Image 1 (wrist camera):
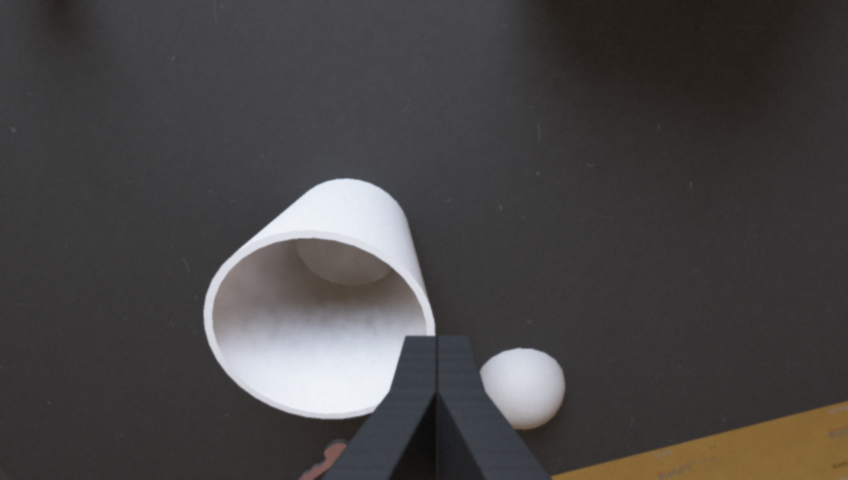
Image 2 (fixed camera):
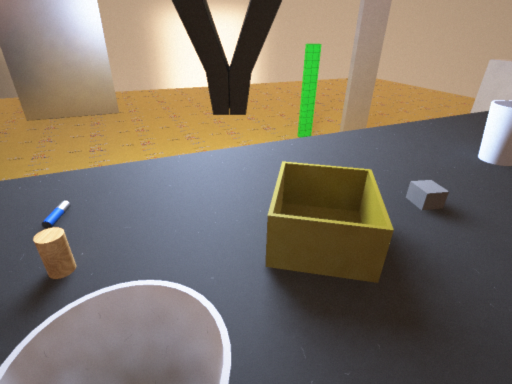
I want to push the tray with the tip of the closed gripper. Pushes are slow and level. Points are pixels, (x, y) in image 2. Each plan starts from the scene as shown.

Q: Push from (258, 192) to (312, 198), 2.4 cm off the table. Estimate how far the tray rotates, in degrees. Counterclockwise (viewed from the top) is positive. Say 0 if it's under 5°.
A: -28

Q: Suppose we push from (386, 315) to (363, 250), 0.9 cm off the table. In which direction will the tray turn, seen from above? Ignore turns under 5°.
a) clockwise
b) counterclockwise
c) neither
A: b

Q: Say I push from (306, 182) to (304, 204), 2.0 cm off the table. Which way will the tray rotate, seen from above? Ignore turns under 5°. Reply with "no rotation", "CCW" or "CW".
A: CCW

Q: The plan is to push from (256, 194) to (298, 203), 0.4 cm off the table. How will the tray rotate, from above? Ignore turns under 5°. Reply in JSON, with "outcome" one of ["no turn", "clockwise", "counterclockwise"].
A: {"outcome": "clockwise"}
